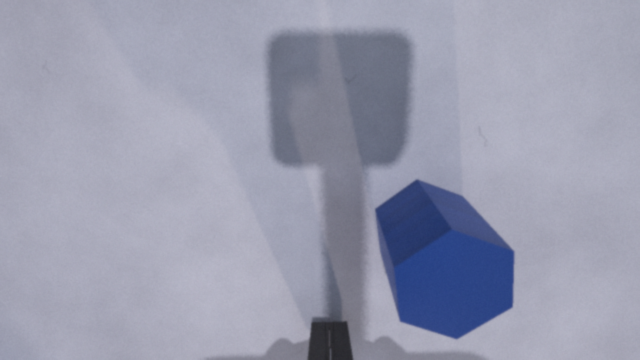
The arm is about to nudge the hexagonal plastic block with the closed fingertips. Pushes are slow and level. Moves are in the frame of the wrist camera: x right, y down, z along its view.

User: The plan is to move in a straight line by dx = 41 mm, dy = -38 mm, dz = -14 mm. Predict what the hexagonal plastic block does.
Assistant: It slides, and turns counterclockwise by about 30° (seen from above).
